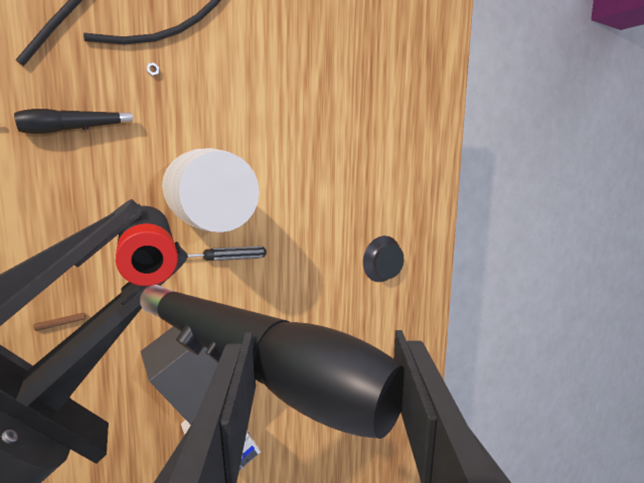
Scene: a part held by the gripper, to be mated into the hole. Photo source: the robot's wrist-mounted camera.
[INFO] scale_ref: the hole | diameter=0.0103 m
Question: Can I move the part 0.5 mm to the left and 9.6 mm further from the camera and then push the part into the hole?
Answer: Not yet. That move goes the wrong way. Tilt the part's rear end 30.2 deg to the left and 2.1 deg further from the camera, pivoting on its tip. Shift the part 0.5 mm to the left and 9.6 mm nearer to the camera. Then guide it straight in.
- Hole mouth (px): (147, 259)
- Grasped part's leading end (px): (152, 298)
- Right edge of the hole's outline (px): (163, 258)
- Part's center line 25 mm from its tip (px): (200, 319)
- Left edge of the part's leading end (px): (140, 302)
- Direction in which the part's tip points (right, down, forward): [-0.80, -0.17, 0.57]
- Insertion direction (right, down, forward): [-0.39, -0.28, 0.88]
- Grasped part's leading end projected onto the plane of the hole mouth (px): (151, 285)
